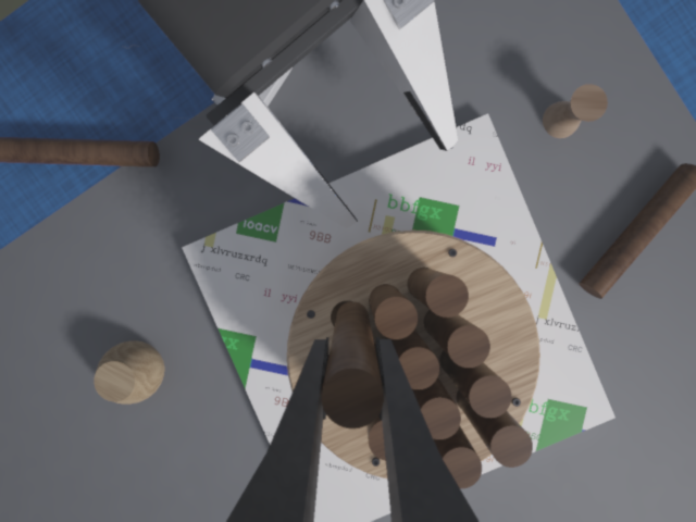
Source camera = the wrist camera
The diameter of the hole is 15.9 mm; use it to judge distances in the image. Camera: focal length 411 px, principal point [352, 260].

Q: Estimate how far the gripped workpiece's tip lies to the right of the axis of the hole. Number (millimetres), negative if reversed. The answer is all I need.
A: 3
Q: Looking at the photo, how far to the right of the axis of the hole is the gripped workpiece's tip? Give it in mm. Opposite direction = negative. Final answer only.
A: 3
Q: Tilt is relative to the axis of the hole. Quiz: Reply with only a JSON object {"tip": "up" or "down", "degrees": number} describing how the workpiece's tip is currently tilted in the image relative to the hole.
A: {"tip": "up", "degrees": 2}
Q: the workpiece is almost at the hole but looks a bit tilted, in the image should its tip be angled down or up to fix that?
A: its tip should be angled down.
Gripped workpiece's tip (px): [352, 317]
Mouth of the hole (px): [347, 316]
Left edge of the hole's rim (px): [330, 316]
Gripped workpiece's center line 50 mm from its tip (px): [352, 346]
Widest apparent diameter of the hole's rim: 33 px
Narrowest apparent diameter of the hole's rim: 33 px
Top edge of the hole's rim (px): [347, 300]
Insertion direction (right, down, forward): [0.00, -0.03, 1.00]
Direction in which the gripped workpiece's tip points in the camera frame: [0.00, -0.07, 1.00]
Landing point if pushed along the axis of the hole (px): [352, 317]
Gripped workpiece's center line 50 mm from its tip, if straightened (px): [352, 341]
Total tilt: 2°
